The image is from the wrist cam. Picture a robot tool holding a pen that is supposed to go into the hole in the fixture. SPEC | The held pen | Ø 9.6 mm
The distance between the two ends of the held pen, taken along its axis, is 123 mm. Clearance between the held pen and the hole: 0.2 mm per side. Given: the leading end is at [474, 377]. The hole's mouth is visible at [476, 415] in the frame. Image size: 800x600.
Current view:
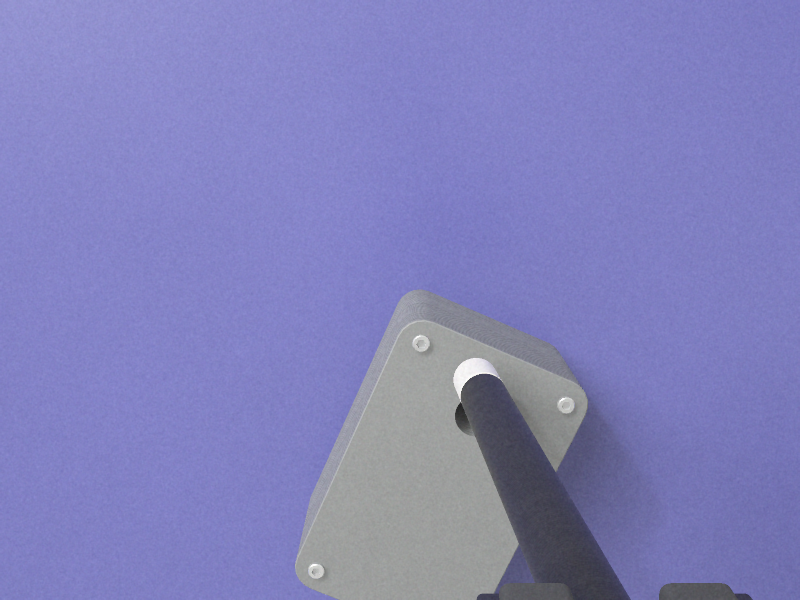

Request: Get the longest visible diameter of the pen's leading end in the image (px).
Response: 35 px

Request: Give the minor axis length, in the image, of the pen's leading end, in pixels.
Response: 33 px

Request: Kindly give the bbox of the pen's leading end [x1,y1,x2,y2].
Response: [457, 361, 491, 394]

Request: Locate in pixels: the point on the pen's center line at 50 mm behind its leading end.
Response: [520, 470]

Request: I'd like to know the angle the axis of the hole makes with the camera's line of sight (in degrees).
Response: 21 degrees

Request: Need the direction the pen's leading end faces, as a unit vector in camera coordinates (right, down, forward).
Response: [-0.07, -0.22, 0.97]

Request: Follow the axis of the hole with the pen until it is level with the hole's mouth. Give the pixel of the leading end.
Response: [471, 366]

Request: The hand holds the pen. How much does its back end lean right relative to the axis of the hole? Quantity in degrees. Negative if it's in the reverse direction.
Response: 4

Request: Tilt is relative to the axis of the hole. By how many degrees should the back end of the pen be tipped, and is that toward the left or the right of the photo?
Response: 4°, toward the left.

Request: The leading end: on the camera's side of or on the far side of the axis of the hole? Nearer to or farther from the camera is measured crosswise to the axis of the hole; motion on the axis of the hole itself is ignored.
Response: camera's side

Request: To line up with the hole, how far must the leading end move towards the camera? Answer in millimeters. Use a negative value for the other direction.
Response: -11.9

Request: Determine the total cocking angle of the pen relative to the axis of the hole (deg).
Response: 4 degrees
